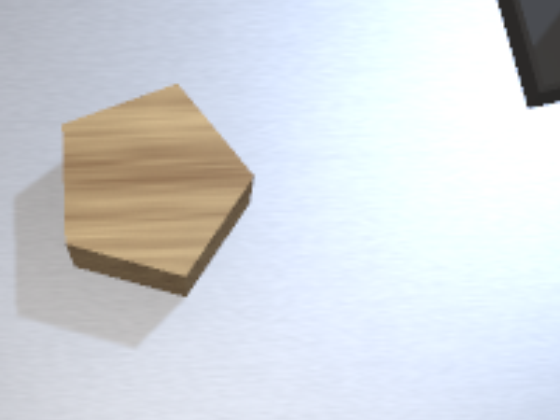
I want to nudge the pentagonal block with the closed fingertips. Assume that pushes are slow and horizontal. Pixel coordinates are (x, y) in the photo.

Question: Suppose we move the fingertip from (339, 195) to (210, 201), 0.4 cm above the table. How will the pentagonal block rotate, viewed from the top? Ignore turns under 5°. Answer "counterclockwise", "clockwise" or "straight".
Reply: straight
